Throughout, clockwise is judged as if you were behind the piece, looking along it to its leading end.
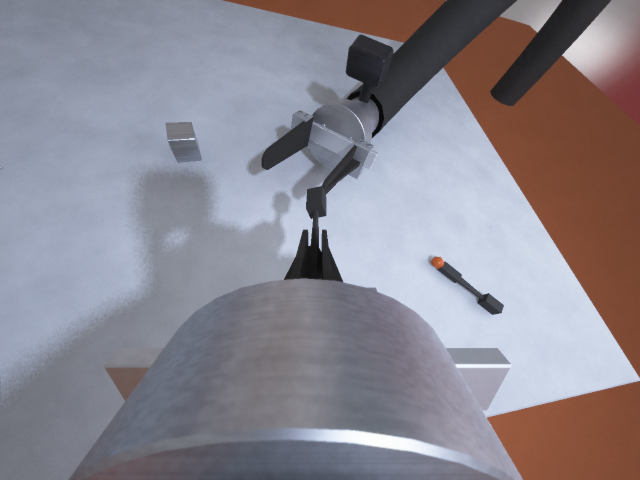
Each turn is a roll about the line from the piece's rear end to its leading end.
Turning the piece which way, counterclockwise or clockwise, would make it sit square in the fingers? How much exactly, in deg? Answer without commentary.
16° clockwise
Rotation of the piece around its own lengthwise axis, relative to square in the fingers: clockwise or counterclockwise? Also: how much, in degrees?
16° counterclockwise
